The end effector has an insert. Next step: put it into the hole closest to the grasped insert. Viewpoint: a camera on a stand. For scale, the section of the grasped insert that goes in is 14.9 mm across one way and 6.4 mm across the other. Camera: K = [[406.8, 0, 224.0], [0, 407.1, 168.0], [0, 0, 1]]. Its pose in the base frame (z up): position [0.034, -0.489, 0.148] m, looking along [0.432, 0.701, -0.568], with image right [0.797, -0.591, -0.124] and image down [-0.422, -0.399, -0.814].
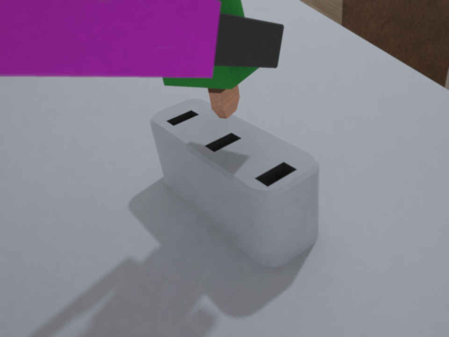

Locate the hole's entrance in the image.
x=223, y=142
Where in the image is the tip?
x=228, y=114
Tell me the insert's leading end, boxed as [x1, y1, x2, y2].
[219, 109, 236, 118]
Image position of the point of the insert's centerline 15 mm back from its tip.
x=222, y=83
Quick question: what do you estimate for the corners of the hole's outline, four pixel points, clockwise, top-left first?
x=204, y=145, x=231, y=132, x=241, y=138, x=214, y=152
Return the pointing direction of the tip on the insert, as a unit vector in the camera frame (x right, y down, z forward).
[0.17, 0.84, 0.52]
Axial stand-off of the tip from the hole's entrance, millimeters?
16.3 mm
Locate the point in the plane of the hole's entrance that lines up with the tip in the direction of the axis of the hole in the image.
x=232, y=143
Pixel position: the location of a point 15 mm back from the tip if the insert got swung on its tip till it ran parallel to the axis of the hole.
x=224, y=84
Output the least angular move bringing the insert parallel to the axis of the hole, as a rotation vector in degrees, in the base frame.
[4, 0, 0]
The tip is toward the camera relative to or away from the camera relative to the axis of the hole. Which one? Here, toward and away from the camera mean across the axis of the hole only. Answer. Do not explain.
toward
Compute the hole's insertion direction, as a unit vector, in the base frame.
[0.00, 0.00, -1.00]
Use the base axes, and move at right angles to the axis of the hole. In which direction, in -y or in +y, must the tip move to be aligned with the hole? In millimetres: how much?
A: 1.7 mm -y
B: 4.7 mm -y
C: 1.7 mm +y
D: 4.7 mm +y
D
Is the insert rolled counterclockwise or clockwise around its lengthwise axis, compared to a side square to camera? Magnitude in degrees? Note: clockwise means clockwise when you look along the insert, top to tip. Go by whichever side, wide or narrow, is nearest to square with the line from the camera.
clockwise, 34°
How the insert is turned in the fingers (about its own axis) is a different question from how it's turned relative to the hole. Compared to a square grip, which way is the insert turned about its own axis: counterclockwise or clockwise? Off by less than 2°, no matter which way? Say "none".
counterclockwise
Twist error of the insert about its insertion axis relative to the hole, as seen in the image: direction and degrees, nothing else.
counterclockwise 23°
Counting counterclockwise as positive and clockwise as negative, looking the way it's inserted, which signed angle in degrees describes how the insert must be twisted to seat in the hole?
-23°
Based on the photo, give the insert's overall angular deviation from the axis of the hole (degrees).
4°
